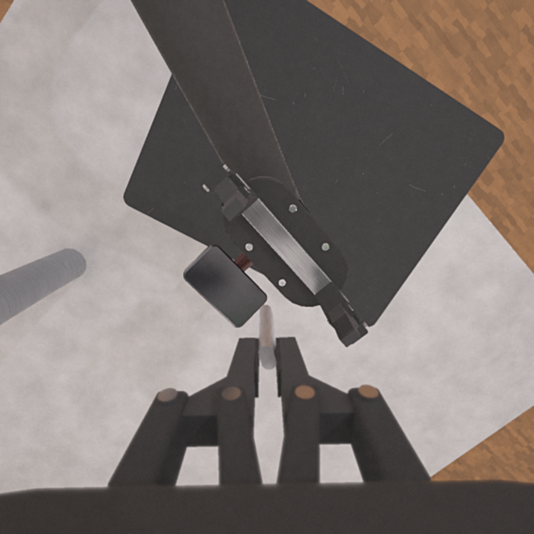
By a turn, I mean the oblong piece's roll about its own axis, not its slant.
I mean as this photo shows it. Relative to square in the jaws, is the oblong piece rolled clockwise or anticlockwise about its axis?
Anticlockwise
